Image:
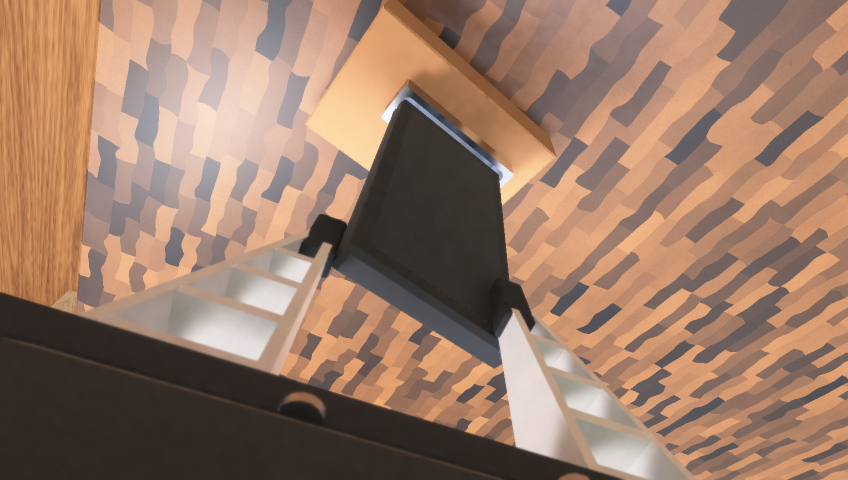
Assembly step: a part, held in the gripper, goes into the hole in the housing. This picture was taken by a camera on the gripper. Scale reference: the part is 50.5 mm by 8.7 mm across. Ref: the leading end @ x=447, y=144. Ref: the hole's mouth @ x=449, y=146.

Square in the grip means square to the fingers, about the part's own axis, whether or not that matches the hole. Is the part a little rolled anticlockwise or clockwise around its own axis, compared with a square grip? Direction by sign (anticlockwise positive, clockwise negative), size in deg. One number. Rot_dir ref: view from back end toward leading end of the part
-18
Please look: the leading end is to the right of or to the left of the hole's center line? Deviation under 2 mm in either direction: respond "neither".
neither
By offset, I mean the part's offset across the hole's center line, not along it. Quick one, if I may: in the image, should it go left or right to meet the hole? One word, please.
right
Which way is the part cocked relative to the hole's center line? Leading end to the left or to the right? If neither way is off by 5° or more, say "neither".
neither
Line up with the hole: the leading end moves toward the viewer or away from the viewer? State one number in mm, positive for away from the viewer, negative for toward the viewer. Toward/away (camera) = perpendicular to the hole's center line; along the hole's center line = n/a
2
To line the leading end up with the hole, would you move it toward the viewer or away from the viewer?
away
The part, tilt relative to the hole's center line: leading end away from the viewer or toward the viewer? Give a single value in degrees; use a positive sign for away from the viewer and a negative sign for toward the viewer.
0
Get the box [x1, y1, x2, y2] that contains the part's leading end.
[396, 101, 495, 183]
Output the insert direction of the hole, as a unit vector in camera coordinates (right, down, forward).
[0.09, -0.59, 0.81]
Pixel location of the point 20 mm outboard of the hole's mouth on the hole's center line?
x=447, y=169
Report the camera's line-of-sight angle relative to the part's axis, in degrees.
24°
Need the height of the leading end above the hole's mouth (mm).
2 mm
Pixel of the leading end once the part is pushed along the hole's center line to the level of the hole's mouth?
x=447, y=142
